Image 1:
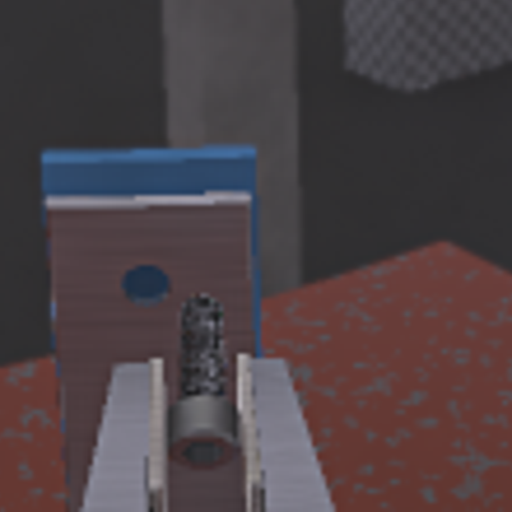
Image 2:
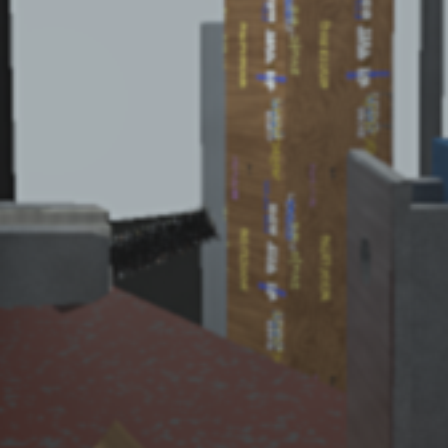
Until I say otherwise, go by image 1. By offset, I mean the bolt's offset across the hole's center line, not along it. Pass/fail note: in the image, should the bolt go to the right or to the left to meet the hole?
To the left

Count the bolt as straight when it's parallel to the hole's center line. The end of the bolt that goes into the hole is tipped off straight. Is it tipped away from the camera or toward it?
toward

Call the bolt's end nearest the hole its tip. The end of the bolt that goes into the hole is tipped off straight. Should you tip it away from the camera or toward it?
away

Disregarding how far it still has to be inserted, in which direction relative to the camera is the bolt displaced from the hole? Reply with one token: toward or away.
toward
